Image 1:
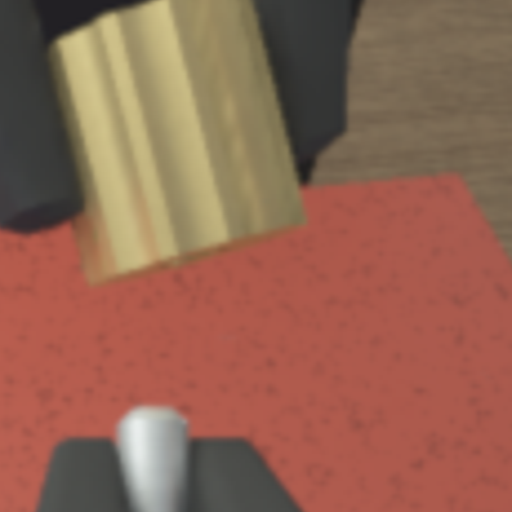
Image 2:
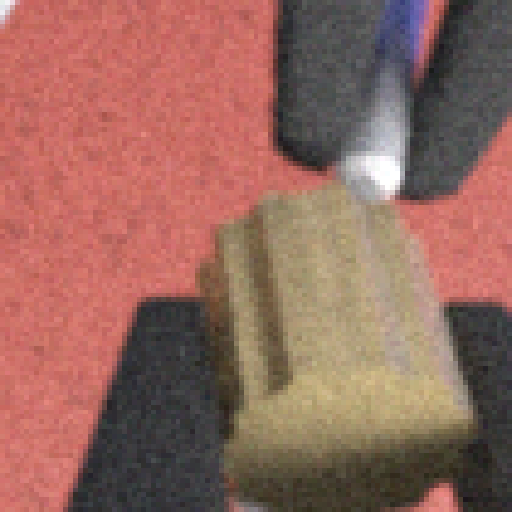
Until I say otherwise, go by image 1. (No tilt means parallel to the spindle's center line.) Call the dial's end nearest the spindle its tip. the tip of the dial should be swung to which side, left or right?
left
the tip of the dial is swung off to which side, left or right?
right
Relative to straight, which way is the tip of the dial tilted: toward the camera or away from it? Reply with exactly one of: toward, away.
away
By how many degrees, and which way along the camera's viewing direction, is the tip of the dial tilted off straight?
12° away from the camera
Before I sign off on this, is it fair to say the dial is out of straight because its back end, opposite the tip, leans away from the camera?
No
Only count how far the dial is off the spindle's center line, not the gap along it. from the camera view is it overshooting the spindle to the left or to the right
to the right
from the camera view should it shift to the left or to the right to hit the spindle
to the left
